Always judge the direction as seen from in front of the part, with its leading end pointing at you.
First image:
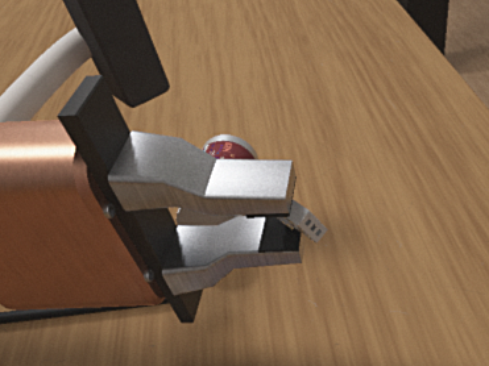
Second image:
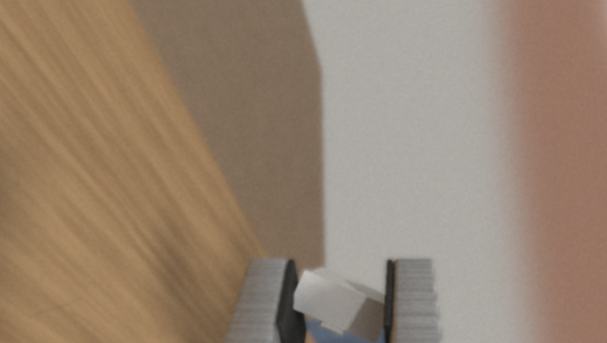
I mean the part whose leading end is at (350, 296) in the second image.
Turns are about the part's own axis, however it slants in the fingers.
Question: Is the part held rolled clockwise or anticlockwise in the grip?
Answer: Anticlockwise
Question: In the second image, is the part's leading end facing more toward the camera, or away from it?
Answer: Away
